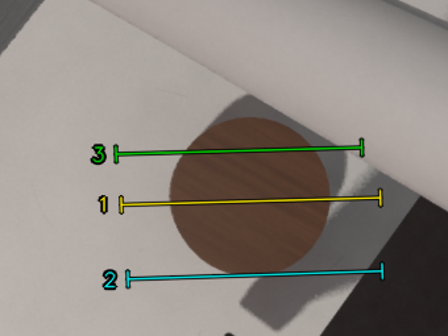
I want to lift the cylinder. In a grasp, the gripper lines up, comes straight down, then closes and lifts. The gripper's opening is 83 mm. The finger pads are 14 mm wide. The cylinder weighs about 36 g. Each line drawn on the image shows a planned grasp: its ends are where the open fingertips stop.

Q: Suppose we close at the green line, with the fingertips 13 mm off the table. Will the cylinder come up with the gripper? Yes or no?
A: Yes
